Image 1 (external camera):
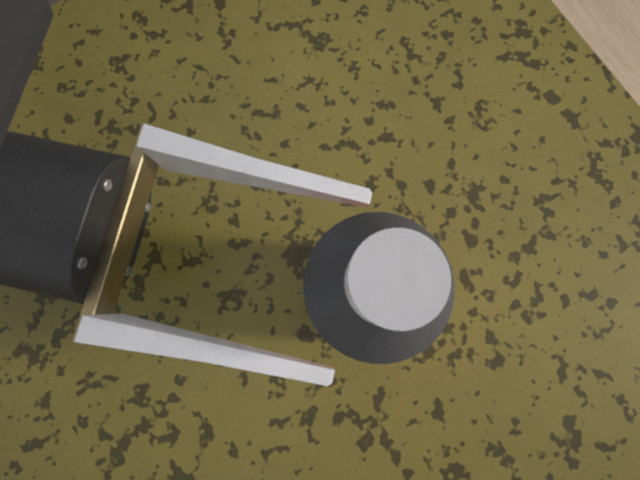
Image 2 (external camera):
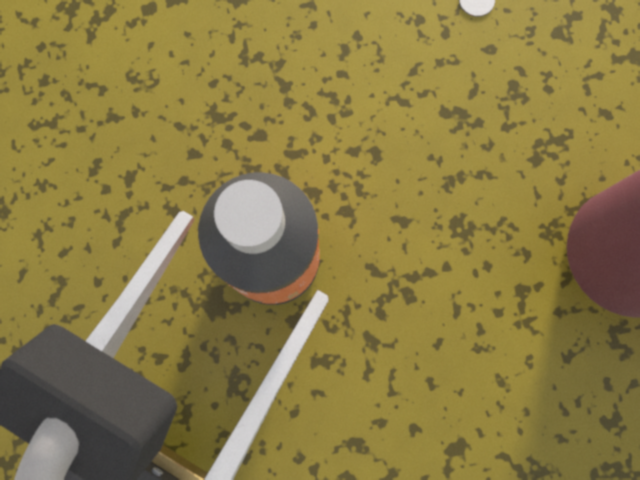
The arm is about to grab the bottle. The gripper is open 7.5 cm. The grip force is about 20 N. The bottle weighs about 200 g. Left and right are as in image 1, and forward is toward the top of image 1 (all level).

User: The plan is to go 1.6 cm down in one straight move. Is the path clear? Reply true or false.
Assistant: true
